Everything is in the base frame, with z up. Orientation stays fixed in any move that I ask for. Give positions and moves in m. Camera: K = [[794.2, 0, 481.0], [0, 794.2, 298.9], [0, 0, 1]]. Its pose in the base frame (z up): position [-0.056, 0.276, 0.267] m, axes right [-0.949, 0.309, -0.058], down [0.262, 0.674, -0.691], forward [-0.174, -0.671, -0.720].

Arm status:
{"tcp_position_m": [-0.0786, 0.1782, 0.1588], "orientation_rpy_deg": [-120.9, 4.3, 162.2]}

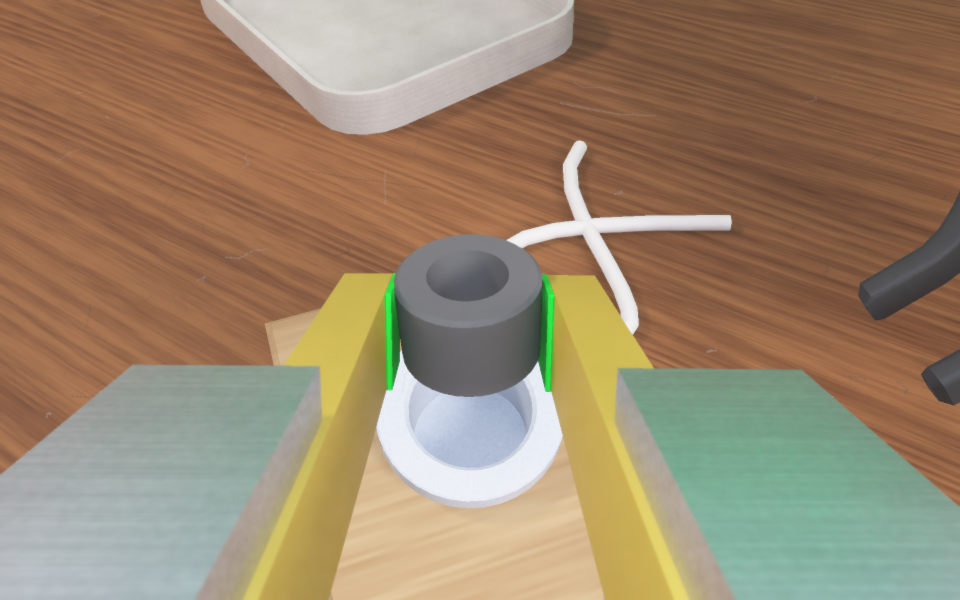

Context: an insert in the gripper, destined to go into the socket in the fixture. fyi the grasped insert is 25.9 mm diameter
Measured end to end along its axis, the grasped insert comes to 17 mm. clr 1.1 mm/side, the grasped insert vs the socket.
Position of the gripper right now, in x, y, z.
[-0.0786, 0.1782, 0.1588]

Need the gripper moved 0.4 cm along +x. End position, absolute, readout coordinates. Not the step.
[-0.0746, 0.1782, 0.1588]
